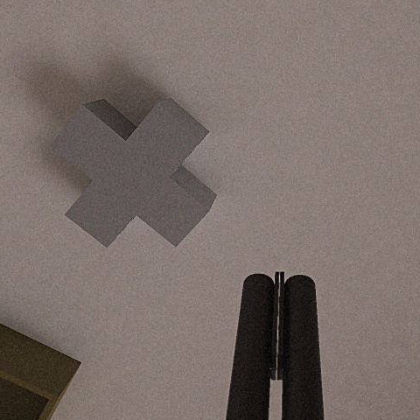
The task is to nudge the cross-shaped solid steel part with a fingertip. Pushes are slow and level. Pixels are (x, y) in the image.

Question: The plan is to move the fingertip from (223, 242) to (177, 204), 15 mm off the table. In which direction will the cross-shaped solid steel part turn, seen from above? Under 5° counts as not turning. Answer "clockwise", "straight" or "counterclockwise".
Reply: straight
